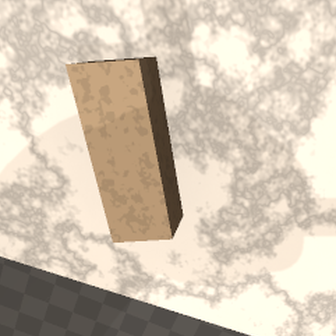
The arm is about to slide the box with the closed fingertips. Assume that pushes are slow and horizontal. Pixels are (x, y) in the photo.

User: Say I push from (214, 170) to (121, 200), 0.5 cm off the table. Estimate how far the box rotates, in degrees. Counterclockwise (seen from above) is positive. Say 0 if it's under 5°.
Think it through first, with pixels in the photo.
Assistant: In the photo, it goes mostly left.
The center of mass is at (133, 152). Projected to the push's height, it's at (139, 147).
The push's line passes below the center of mass.
Pushing left, below the center of mass, turns it clockwise.
Answer: -45
